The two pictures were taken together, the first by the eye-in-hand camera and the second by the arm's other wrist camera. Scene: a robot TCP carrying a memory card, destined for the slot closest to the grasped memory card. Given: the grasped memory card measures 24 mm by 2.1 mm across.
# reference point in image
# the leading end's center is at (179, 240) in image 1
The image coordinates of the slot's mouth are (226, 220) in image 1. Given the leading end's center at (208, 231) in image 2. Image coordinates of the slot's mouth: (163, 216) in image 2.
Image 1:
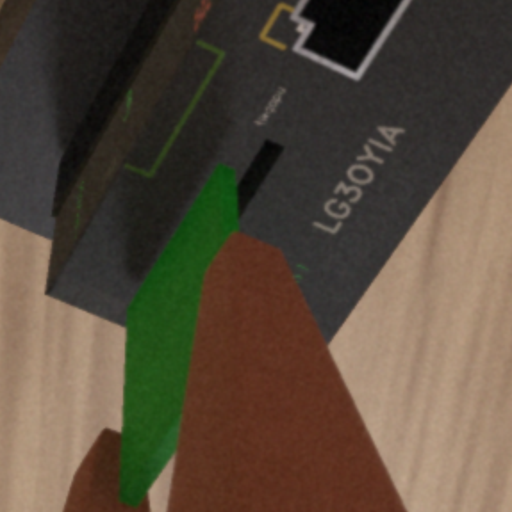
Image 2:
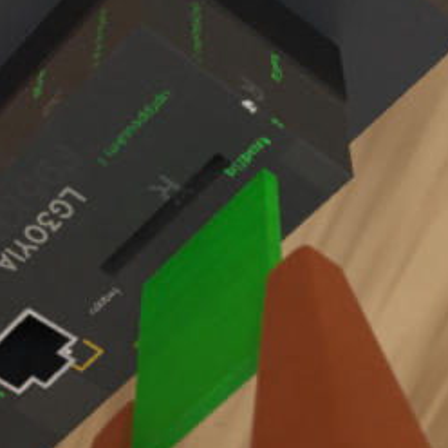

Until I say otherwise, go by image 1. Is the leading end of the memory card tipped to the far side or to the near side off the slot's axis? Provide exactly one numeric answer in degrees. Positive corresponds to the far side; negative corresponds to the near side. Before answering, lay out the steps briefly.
If it were straight, the memory card would be seen about 34° from end-on
It's seen about 36° from end-on
Its back end leans 36 - 34 = 2° to the far side, so its leading end points to the near side
So: -2

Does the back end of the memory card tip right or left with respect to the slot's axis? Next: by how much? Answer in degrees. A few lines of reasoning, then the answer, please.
Leading end at (179, 240)
30 mm back along its center line: (180, 415)
If it were straight, that would be at (177, 407)
The difference has a component of 3.1 px right
At about 9.86 px/mm, that's 3.1 / 9.86 = 0.3 mm
Its back end leans asin(0.3 / 30) = 1° that way, so its leading end points left
So: 1° right

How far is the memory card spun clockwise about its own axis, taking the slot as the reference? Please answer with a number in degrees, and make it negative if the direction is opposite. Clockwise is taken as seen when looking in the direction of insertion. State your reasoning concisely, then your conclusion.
Across its leading end, its midline runs from (171, 236) to (187, 243)
Matched to the slot, that would run from (171, 236) to (187, 243)
So it's rolled about 0°
So: 0

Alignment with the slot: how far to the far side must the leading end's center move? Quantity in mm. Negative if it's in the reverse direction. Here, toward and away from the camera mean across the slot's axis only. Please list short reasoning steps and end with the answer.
Image 1: leading end at (179, 240), slot at (226, 220)
Image 2: leading end at (208, 231), slot at (163, 216)
Let g be the gap along the axis, d the offset away from image 1's camera, and s the offset to the right in image 1
s ≈ -5.7 mm
In image 1 it looks 2.2 mm out along the axis: 0.55 g + 0.83 d + 0.02 s = 2.2
In image 2 it looks 1.7 mm out along the axis: 0.61 g - 0.78 d - 0.12 s = 1.7
Solving: g = 2.8 mm, d = 0.9 mm
So: -0.9
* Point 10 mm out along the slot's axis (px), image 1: (228, 268)
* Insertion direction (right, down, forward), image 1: [0.01, -0.46, 0.89]
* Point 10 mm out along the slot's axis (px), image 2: (161, 266)
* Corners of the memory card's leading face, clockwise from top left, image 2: (142, 284), (263, 167), (276, 176), (155, 292)
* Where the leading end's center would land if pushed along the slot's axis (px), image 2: (208, 218)
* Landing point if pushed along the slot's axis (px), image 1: (179, 227)

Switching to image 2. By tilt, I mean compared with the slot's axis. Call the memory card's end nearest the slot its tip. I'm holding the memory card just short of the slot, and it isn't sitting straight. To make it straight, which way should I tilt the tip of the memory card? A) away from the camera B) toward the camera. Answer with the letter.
B

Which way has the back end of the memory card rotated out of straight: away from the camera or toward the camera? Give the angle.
Toward the camera, 2°
